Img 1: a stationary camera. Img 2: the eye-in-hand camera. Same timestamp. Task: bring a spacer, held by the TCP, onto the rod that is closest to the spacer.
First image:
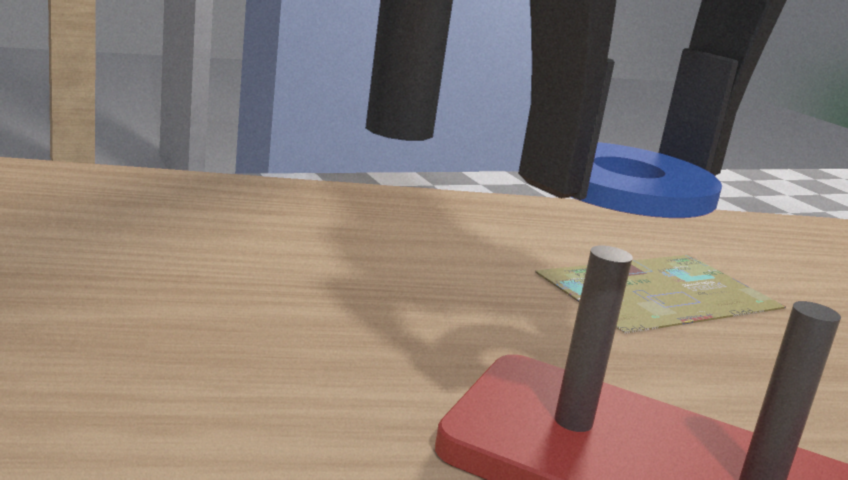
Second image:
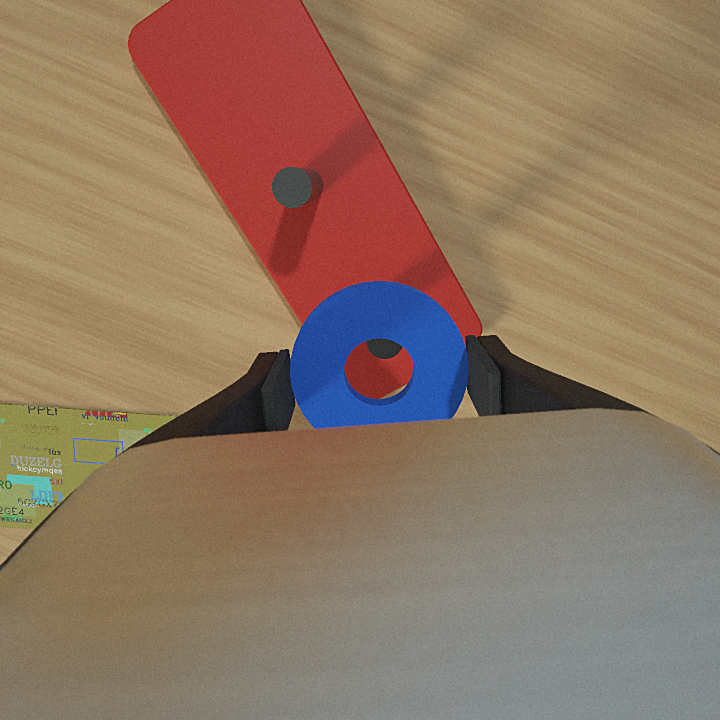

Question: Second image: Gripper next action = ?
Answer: It's lined up and straight, so guide it straight on.
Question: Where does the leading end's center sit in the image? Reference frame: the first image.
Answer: (624, 186)
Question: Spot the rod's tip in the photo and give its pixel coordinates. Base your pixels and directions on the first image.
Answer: (611, 253)
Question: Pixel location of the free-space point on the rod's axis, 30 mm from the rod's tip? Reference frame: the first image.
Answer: (638, 136)
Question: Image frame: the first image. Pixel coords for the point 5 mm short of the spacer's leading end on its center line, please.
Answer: (629, 167)
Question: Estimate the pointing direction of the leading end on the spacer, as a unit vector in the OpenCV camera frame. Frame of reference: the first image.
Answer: [-0.13, 0.93, 0.35]
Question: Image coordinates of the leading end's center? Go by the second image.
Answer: (378, 366)
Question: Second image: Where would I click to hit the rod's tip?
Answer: (385, 341)
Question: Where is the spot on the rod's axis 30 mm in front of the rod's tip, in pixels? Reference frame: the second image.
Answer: (389, 373)
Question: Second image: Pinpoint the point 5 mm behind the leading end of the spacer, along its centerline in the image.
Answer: (379, 372)
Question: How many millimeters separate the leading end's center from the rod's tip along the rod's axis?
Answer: 17 mm
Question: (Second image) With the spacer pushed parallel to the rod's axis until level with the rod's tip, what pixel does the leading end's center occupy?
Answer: (377, 349)
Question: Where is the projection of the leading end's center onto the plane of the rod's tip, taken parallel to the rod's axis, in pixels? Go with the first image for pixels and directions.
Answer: (610, 249)
